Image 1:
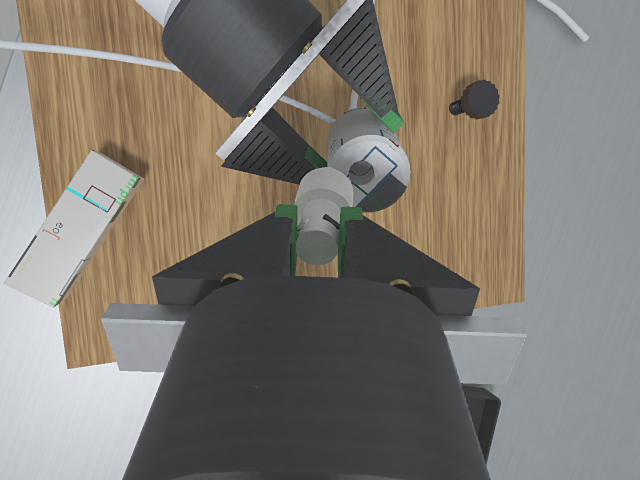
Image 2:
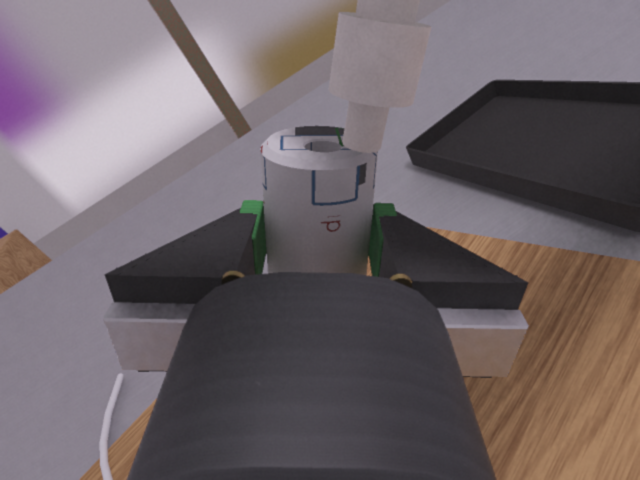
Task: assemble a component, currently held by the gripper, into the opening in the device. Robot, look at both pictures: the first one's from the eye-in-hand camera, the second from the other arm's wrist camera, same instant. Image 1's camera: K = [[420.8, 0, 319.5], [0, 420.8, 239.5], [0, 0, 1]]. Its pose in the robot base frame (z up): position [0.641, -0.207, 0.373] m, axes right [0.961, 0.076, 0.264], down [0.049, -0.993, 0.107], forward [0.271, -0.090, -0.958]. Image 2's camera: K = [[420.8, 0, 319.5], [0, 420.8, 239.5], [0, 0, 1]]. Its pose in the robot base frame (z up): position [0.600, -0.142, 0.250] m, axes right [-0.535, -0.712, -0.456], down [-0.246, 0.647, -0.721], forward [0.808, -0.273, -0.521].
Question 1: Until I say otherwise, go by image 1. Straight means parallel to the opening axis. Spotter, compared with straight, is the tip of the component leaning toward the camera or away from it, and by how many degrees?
Toward the camera, 4°

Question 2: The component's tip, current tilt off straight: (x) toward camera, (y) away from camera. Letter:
x

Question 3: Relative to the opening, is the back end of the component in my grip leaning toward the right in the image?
No

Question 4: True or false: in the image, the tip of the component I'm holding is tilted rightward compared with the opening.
True

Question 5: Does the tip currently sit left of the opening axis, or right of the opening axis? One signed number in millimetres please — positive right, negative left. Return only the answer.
-13.8

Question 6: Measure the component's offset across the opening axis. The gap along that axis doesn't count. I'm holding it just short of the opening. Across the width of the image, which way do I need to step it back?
To the right.
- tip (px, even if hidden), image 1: (328, 177)
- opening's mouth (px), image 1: (361, 173)
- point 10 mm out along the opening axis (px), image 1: (363, 182)
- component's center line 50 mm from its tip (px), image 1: (316, 247)
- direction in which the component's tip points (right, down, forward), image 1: [0.09, -0.56, 0.82]
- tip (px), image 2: (361, 145)
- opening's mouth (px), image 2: (323, 145)
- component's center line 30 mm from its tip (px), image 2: (384, 19)
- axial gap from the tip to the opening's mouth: 3.3 mm
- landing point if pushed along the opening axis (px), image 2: (360, 157)
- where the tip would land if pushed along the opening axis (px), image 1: (328, 175)
